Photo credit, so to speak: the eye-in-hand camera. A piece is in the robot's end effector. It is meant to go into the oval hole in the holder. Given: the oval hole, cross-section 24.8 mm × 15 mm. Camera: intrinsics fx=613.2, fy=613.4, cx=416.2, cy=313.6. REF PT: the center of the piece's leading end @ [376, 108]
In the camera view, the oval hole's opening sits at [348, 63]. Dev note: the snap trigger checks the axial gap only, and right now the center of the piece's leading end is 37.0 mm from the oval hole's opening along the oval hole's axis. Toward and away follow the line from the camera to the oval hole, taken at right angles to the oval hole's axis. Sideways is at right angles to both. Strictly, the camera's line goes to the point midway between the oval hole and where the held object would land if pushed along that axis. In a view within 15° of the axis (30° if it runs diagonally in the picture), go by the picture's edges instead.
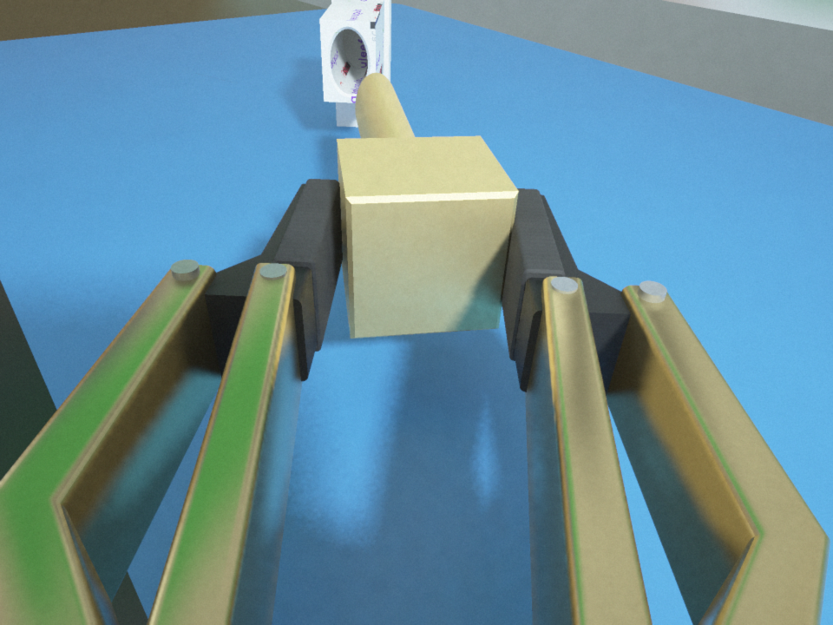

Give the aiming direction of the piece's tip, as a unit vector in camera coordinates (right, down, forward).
[-0.16, -0.58, 0.80]
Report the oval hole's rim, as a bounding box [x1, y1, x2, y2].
[329, 29, 367, 94]
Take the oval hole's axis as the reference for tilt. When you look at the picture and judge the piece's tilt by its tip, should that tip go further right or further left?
The tip should go further right.
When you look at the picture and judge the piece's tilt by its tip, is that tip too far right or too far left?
The tip is too far left.
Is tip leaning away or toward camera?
away
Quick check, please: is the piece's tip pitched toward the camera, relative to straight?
No
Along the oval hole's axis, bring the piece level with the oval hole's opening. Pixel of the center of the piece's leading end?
[383, 79]
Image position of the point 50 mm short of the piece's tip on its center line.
[394, 163]
